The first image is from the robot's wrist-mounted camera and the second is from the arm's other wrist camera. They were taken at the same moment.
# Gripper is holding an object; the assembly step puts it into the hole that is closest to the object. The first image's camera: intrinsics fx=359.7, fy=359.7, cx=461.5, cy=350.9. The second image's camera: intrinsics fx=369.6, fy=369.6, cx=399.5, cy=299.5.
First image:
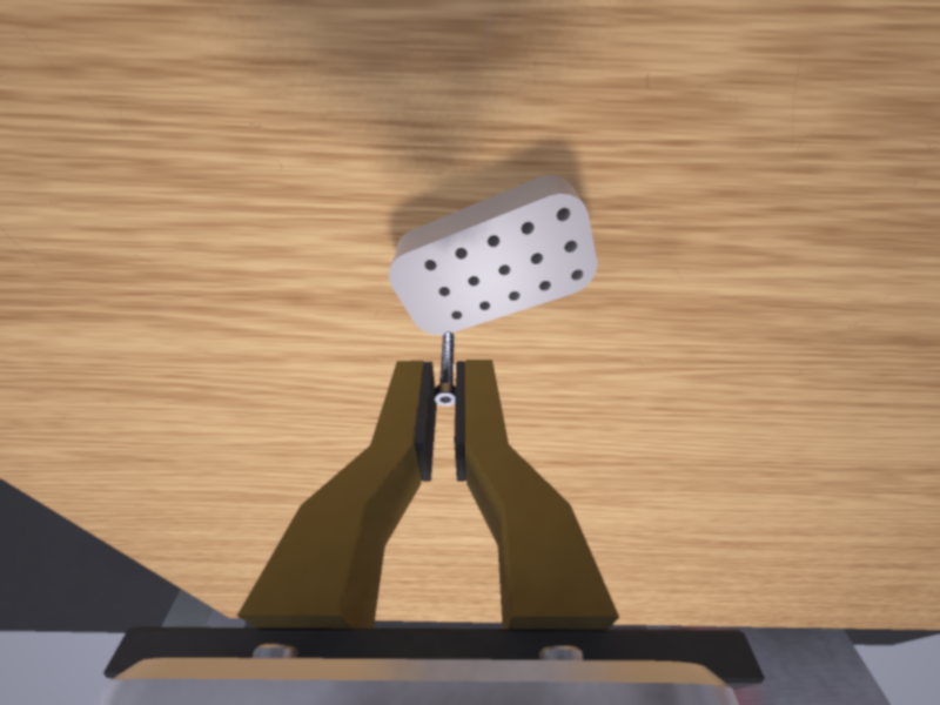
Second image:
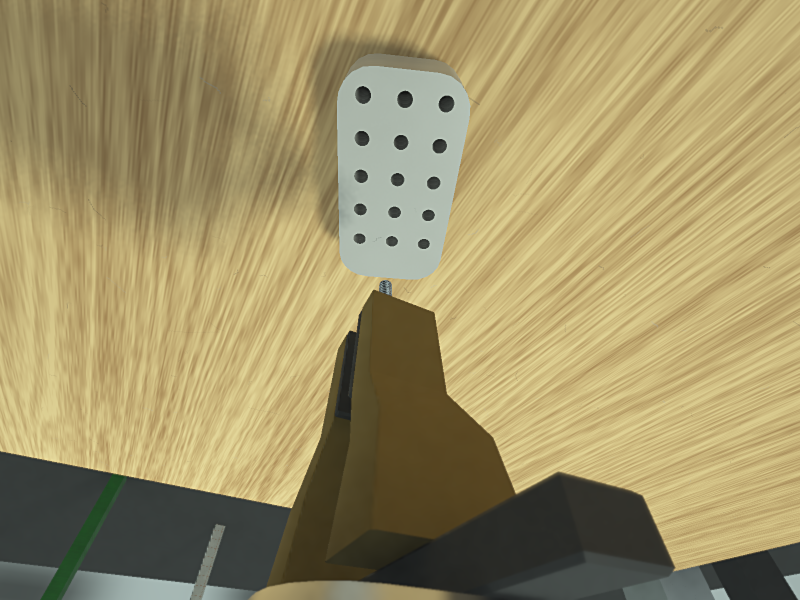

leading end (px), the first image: [448, 335]
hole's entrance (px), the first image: [444, 291]
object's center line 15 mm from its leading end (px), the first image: [447, 370]
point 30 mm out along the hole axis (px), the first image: [440, 342]
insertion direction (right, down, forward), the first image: [0.01, -0.67, 0.74]
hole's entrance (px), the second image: [391, 241]
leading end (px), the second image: [385, 284]
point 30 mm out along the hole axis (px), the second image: [389, 293]
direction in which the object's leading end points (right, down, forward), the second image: [-0.03, -0.68, 0.73]
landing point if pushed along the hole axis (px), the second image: [388, 232]
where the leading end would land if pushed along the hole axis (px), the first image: [451, 285]
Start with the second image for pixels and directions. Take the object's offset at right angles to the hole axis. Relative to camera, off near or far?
Near
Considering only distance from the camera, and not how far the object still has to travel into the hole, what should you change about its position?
Move it farther from the camera
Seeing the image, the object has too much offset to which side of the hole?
The left
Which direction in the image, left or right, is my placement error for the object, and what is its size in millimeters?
Left, 1 mm
